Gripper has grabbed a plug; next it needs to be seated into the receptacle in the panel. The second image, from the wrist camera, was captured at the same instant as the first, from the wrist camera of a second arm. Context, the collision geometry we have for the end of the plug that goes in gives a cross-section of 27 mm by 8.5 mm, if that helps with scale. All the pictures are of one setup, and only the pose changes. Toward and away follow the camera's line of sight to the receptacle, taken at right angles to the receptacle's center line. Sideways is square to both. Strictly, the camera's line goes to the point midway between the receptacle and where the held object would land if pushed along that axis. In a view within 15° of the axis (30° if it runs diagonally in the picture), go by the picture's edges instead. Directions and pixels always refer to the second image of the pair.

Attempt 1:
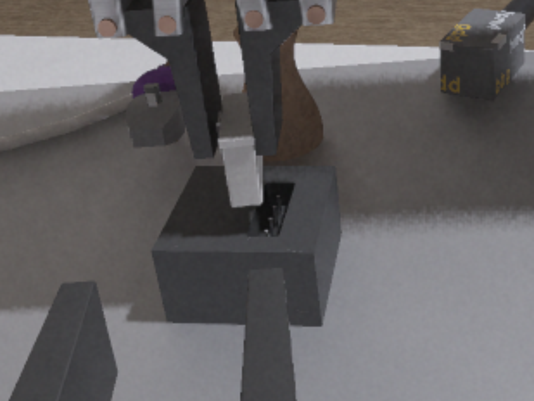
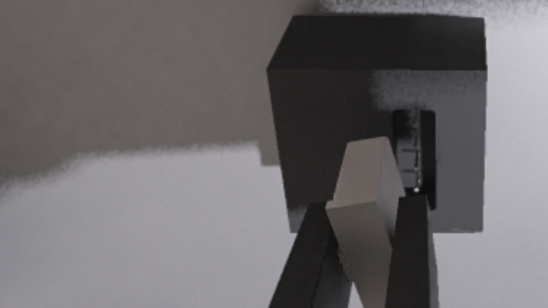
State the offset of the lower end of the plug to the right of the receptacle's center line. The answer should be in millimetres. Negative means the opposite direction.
-5.8

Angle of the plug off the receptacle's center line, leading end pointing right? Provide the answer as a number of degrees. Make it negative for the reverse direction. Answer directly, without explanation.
0

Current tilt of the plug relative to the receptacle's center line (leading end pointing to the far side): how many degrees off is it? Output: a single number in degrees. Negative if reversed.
0

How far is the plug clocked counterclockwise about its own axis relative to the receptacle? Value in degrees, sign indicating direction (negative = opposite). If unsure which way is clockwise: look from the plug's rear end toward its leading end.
12
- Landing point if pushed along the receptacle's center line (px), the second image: (388, 162)
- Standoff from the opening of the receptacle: 9.5 mm

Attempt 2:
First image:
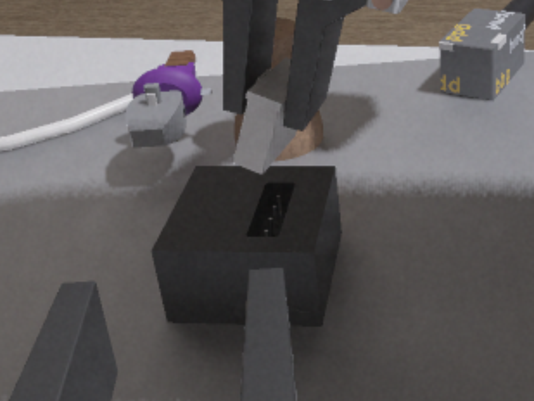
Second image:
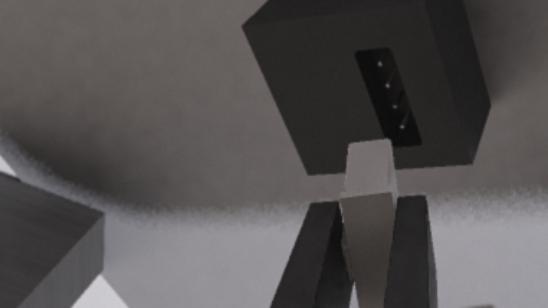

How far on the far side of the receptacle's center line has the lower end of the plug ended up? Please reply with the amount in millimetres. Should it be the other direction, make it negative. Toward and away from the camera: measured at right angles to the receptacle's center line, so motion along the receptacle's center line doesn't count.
4.6

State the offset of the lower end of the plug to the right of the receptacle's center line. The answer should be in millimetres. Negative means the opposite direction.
7.2

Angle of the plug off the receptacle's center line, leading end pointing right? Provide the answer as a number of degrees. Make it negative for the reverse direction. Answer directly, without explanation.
-12

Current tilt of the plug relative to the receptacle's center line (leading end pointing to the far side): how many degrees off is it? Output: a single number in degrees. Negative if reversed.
16

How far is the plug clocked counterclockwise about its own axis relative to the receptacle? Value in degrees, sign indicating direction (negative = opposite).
-9
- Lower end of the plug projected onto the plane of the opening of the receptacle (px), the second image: (410, 126)
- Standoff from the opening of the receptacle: 24.5 mm

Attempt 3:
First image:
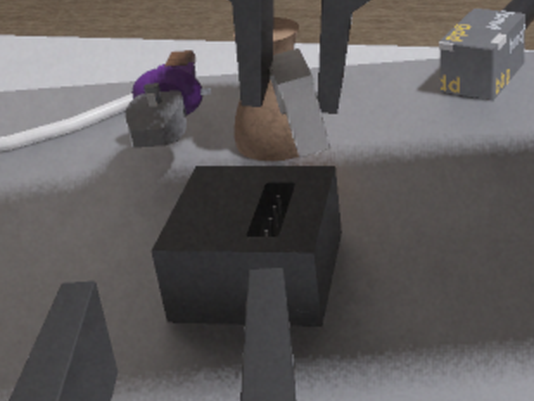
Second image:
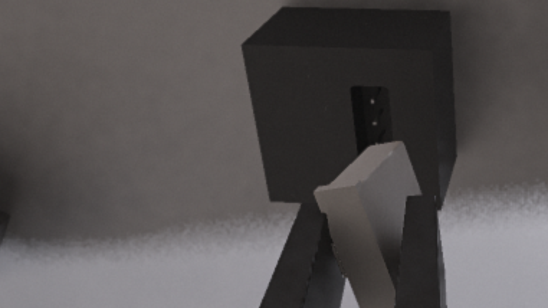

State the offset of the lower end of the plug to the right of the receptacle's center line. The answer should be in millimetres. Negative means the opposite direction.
12.3

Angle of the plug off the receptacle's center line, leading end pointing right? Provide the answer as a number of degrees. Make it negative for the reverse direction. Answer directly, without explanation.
12

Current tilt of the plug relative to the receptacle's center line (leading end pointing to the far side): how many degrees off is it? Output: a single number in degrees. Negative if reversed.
1

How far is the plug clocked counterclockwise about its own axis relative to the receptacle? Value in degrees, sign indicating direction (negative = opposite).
18
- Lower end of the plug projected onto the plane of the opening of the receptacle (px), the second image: (428, 141)
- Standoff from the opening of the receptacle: 23.9 mm

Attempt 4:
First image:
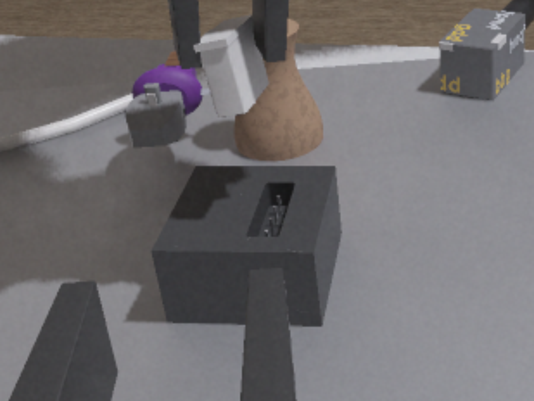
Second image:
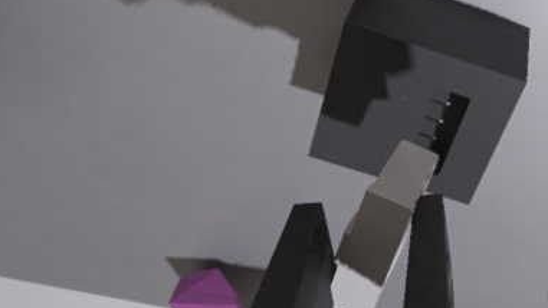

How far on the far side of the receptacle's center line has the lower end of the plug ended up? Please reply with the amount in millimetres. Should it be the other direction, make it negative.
-7.6

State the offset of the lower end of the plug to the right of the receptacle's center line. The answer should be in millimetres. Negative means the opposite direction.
-4.7

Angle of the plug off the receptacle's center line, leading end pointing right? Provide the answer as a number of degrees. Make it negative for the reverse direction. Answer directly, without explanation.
9

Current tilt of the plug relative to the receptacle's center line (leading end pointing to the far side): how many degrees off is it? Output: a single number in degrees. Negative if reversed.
10

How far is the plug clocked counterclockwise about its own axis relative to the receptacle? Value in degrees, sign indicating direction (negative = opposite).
0
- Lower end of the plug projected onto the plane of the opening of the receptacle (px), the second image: (424, 106)
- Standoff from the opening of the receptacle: 31.4 mm
